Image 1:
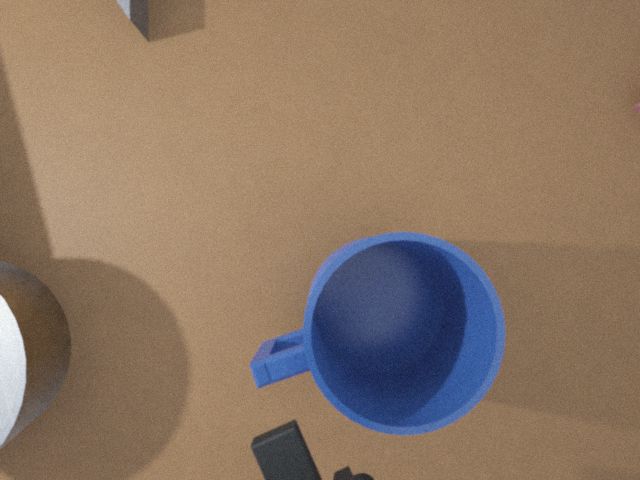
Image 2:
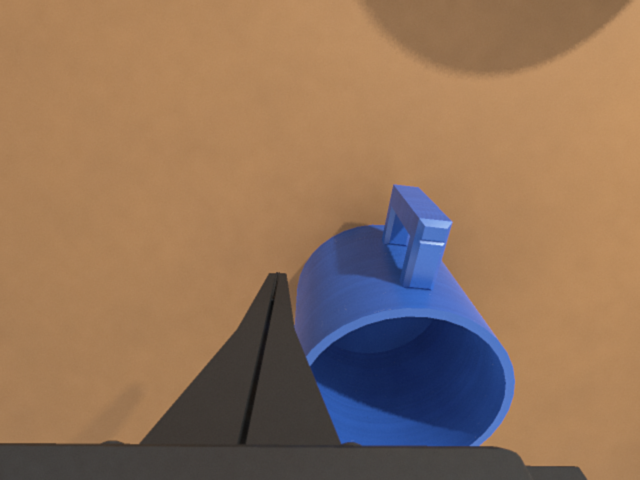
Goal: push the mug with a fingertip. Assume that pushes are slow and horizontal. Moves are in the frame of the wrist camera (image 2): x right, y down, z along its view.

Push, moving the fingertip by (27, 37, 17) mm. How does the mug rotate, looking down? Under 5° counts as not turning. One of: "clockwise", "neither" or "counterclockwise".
counterclockwise

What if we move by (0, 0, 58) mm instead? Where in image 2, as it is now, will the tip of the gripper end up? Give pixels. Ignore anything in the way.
(291, 267)

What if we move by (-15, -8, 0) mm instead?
(236, 257)

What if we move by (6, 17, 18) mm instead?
(298, 318)

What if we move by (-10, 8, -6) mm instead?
(246, 306)

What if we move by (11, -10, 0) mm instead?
(308, 252)

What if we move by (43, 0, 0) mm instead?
(401, 280)

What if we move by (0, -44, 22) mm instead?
(284, 167)

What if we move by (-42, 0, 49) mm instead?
(203, 269)
